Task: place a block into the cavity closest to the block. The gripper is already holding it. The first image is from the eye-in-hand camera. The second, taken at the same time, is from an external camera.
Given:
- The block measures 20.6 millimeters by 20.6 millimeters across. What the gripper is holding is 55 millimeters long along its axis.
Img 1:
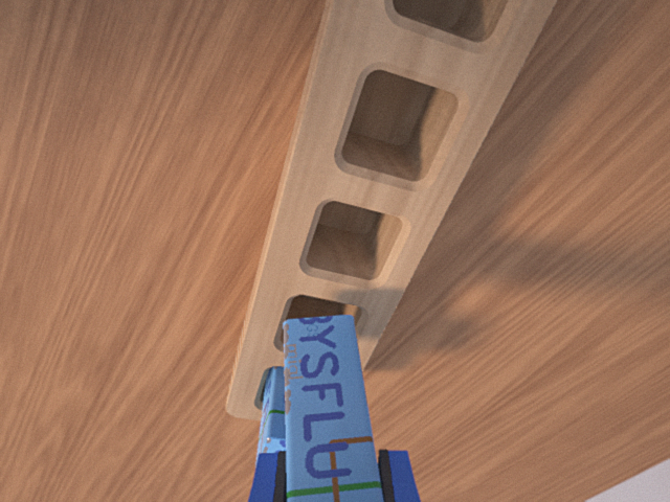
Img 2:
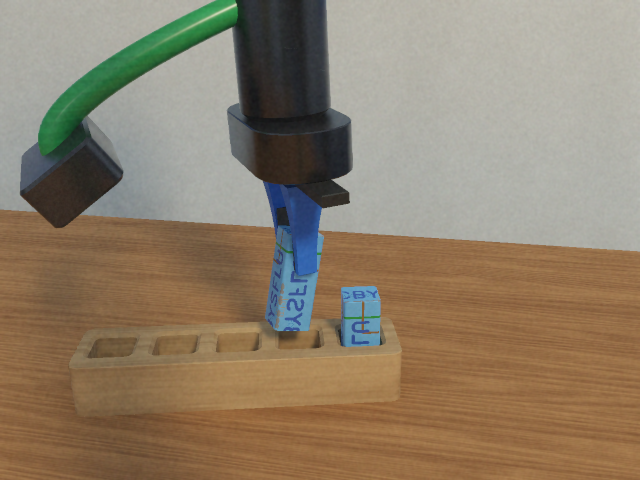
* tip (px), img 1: [319, 335]
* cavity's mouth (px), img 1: [320, 330]
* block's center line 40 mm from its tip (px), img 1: [331, 477]
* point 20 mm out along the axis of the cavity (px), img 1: [320, 378]
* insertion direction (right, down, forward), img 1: [-0.03, -0.58, 0.82]
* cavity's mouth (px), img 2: [299, 336]
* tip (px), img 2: [286, 324]
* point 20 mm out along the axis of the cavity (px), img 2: [298, 305]
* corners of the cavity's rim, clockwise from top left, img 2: [278, 327], [318, 326], [321, 346], [278, 348]
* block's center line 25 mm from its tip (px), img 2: [293, 282]
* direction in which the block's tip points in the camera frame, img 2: [-0.15, 0.96, 0.22]
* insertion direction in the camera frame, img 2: [0.01, 0.93, 0.36]
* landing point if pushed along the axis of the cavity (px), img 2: [287, 339]
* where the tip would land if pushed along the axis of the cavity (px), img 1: [319, 314]
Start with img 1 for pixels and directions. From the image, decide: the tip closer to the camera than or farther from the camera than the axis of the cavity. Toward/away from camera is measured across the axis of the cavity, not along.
closer
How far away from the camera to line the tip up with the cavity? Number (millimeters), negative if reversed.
+7
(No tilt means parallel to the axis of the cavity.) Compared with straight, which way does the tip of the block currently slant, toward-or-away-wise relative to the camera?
Toward the camera
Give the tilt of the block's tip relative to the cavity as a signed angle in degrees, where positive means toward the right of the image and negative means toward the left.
-4°
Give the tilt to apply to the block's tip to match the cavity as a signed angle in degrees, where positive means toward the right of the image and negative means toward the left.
+4°
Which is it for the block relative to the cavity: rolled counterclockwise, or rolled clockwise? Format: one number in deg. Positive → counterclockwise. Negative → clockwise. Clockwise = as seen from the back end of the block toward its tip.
+18
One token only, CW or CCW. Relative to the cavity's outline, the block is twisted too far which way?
CCW
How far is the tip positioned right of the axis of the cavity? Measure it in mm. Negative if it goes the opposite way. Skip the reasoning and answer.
0
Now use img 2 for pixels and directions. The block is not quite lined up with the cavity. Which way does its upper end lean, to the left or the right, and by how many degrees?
To the right, 10°
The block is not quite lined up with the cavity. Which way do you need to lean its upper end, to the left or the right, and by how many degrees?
To the left, 10°
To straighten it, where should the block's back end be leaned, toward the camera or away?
It should be leaned toward the camera.
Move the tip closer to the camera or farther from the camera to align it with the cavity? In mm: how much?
farther, 2 mm
